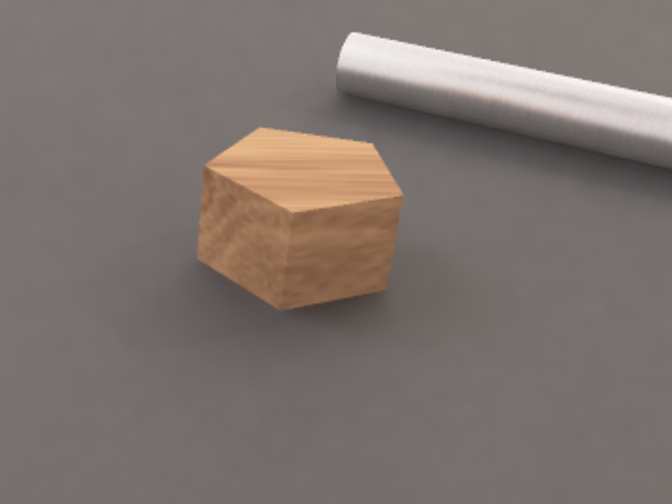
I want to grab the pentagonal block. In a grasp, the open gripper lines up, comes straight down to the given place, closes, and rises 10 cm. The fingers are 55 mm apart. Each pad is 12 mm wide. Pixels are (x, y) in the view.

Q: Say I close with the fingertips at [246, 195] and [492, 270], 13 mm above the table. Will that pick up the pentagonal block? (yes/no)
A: no
